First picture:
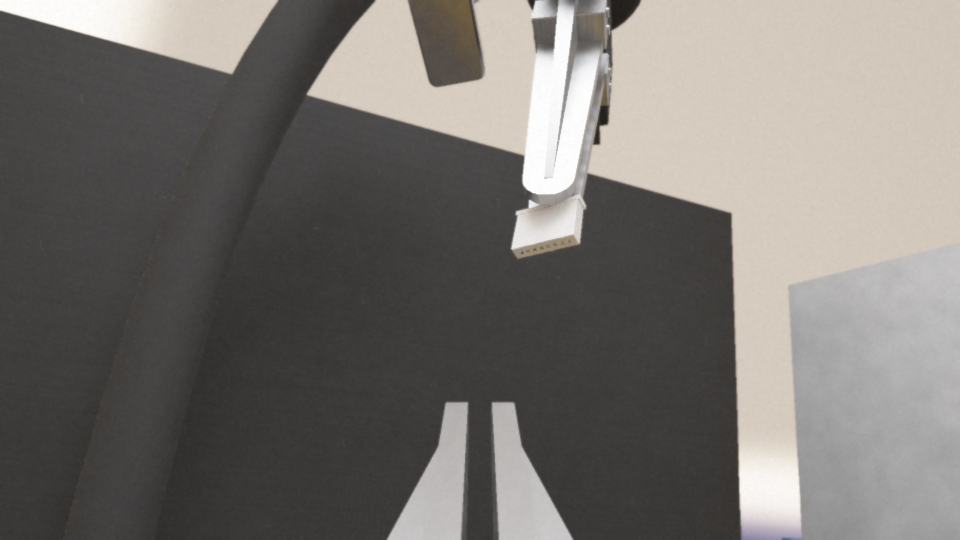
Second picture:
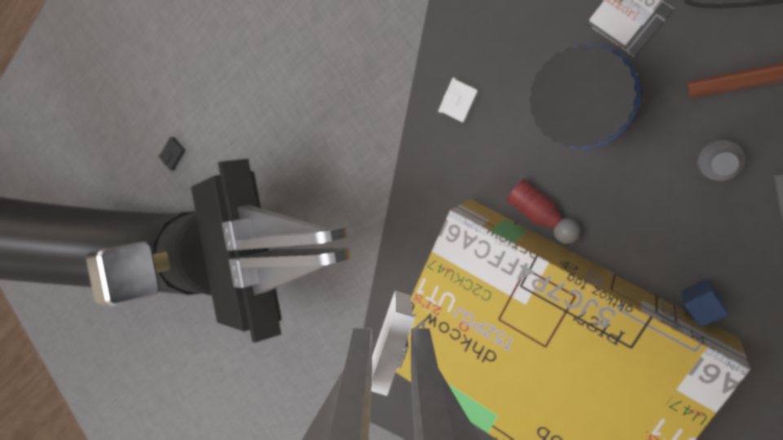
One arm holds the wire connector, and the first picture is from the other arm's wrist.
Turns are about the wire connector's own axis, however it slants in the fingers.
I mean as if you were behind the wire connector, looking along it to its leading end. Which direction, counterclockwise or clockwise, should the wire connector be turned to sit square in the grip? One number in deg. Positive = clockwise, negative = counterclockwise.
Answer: -18

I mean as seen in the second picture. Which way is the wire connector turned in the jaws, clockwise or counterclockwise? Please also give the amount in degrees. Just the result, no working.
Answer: clockwise, 18°

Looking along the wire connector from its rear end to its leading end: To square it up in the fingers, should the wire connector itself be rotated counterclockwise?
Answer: yes
